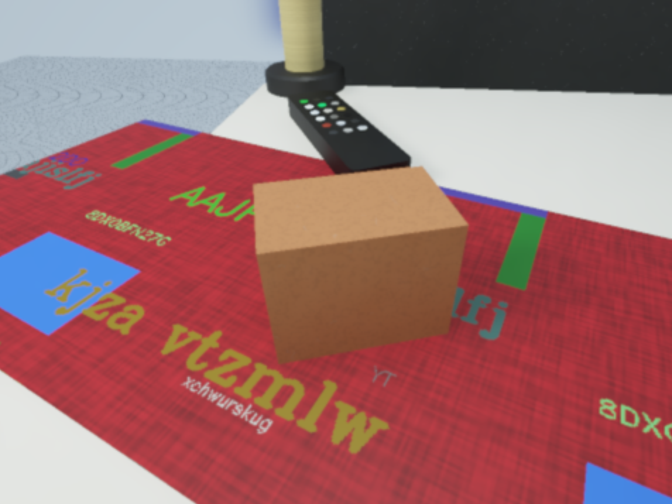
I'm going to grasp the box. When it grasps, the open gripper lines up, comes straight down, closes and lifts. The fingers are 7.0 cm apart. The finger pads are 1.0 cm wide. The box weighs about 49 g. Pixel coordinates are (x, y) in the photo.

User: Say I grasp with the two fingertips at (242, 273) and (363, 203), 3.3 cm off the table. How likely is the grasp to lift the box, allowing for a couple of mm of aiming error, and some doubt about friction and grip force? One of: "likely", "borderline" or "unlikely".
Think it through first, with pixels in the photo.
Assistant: Way in: clear.
The fingers overlap it by 2.3 cm from their tips.
They meet a corner or a slope.
That's too steep for friction to hold.
Answer: unlikely
